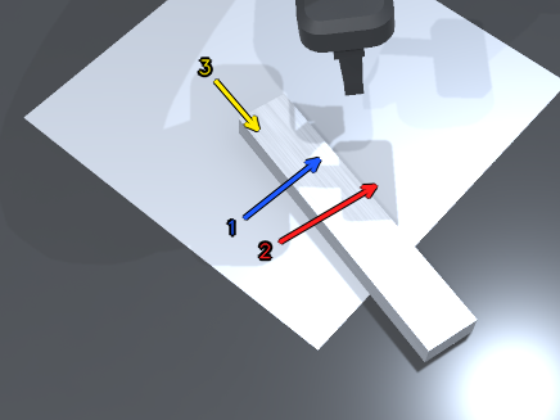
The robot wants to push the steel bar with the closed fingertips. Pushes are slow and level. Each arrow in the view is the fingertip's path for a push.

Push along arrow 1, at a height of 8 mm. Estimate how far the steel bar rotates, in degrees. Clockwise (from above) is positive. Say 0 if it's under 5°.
20
